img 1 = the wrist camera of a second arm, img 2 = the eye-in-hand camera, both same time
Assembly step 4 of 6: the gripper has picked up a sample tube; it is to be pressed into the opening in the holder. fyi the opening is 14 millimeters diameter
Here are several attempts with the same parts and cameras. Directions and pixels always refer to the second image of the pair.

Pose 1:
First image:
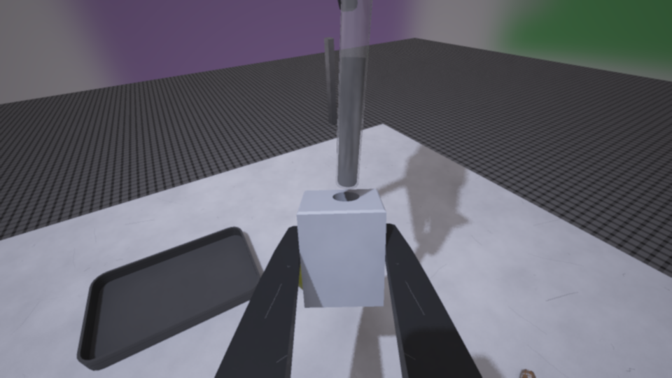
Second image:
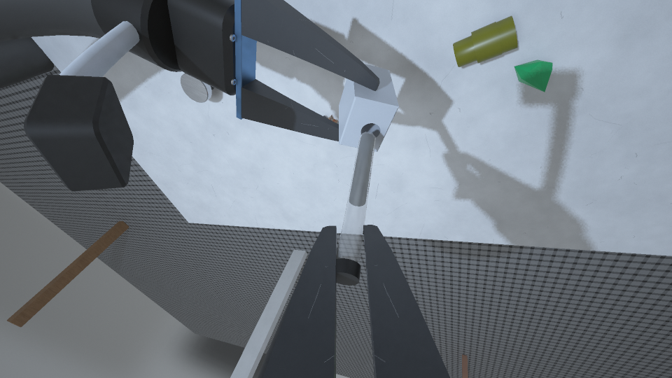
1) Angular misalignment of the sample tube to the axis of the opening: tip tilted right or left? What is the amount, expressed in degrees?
10° right

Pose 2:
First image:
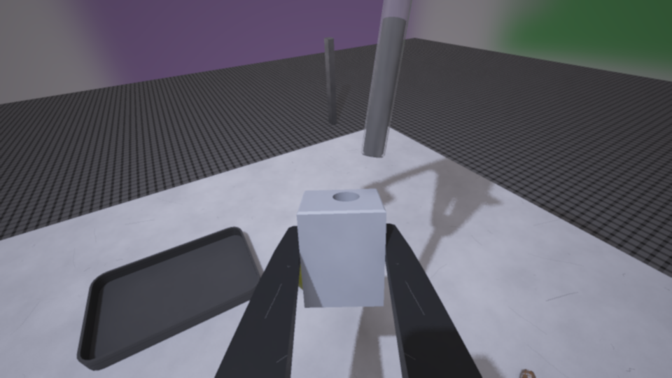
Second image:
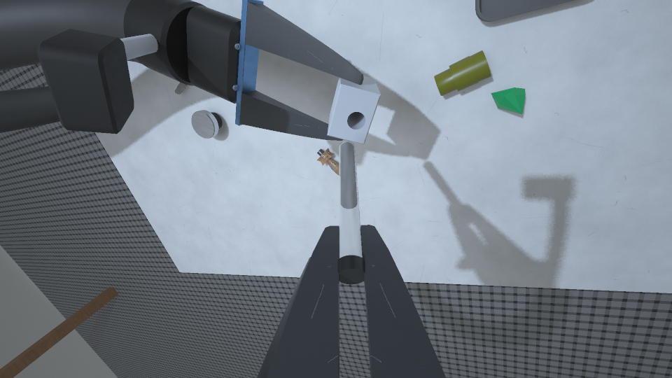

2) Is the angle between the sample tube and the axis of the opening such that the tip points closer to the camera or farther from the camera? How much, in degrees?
9° closer

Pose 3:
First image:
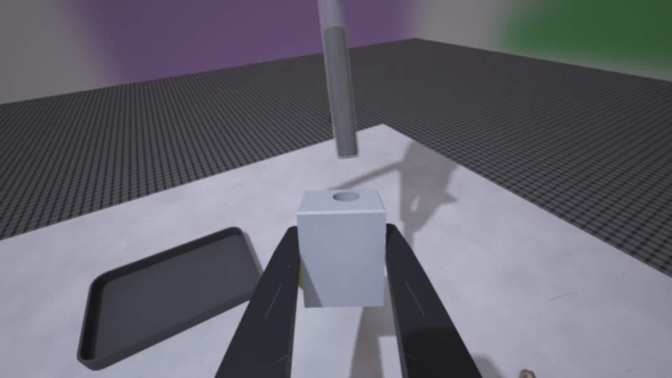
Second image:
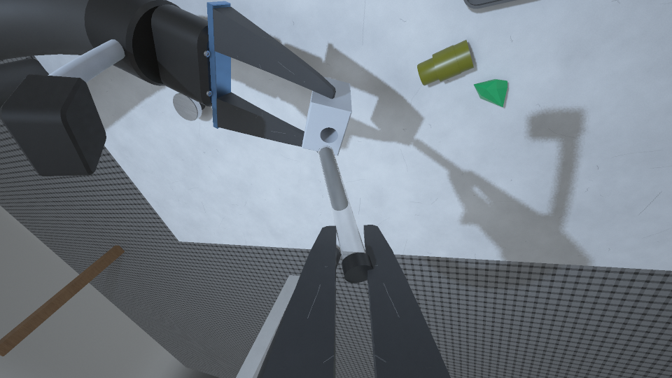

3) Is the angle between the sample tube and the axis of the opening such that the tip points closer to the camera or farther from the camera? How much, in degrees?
3° farther

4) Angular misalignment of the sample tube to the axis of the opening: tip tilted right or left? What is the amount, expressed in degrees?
10° left
